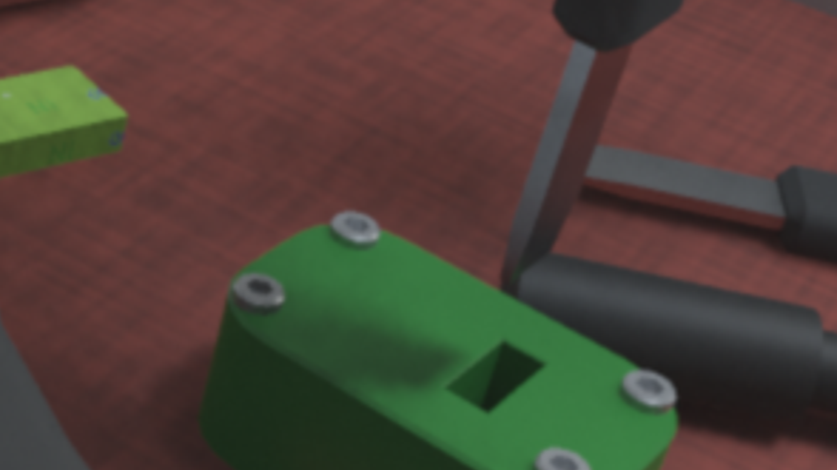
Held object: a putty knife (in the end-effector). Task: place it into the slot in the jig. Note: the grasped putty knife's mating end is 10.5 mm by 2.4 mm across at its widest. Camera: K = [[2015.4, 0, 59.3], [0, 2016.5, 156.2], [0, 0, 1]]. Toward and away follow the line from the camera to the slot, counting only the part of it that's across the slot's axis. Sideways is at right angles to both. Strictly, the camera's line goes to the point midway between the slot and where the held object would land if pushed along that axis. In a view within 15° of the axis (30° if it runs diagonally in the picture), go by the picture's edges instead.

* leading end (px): [525, 264]
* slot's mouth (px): [496, 374]
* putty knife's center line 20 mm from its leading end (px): [578, 115]
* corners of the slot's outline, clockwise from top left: [443, 386], [503, 338], [546, 362], [487, 412]
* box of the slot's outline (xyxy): [443, 338, 546, 412]
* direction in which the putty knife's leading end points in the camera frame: [-0.15, 0.81, 0.56]
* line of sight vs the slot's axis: 55°
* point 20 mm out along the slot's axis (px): [542, 233]
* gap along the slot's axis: 17 mm
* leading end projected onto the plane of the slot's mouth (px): [486, 383]
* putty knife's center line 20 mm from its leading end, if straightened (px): [576, 110]

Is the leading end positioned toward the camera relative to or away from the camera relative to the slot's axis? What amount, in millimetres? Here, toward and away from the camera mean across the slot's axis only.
2 mm toward

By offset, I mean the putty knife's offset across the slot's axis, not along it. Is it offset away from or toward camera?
Toward

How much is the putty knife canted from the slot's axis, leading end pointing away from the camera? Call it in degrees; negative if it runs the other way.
2

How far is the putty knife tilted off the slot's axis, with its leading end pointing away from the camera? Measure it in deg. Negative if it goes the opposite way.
2

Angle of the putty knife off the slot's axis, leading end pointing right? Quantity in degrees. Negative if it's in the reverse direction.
-1

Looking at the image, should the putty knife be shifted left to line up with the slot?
No

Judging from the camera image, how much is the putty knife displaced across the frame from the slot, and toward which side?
1 mm toward the left

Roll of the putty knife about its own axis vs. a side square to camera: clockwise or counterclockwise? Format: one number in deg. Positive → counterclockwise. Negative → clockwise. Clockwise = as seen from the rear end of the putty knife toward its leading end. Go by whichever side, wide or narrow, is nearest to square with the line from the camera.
-19
